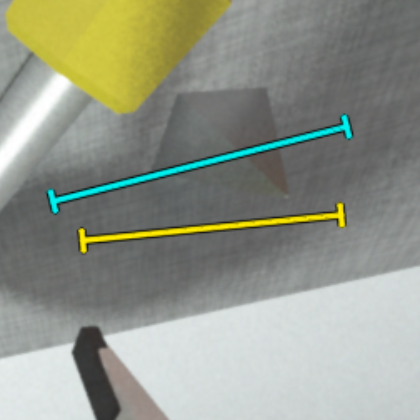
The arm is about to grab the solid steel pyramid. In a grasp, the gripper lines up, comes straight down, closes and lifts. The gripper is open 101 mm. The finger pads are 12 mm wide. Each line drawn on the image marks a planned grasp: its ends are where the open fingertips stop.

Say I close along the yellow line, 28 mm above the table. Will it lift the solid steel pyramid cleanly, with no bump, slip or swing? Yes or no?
No
